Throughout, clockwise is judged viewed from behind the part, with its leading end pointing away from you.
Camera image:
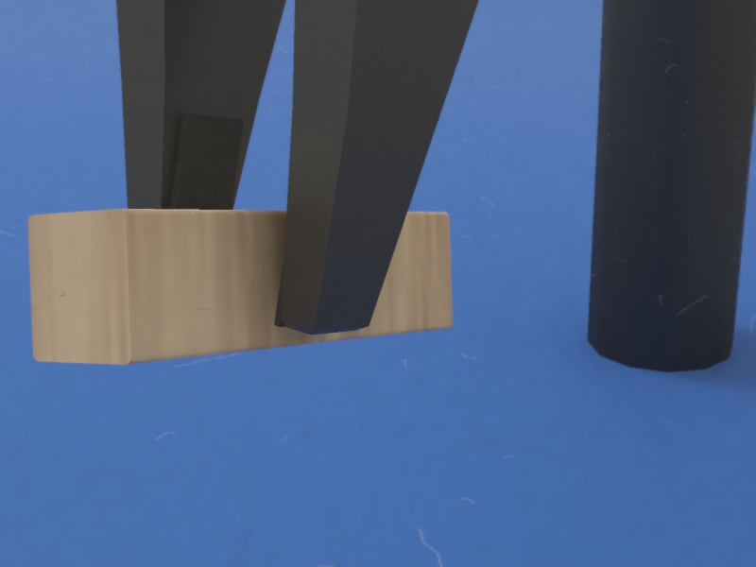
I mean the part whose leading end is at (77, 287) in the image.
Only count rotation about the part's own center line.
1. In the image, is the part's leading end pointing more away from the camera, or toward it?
Toward
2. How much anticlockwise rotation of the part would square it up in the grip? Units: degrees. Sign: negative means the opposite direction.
13
